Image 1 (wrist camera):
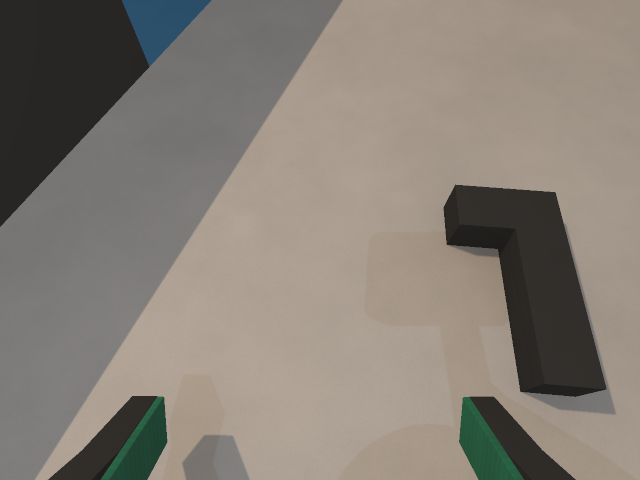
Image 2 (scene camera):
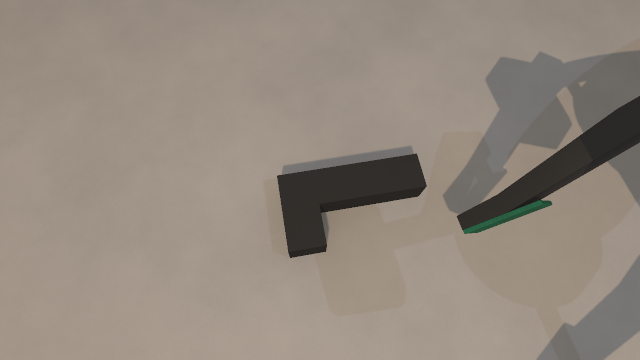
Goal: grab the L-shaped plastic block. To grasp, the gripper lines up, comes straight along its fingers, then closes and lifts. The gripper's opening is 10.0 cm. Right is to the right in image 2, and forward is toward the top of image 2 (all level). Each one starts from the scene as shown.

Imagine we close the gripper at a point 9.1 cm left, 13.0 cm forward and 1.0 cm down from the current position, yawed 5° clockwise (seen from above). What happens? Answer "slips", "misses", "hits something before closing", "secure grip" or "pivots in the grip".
hits something before closing

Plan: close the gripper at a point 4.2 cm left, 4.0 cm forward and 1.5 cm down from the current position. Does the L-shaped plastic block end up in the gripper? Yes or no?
No

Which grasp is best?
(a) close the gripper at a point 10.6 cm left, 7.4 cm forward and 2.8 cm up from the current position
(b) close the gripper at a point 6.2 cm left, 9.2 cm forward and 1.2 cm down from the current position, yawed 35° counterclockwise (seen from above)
(b)
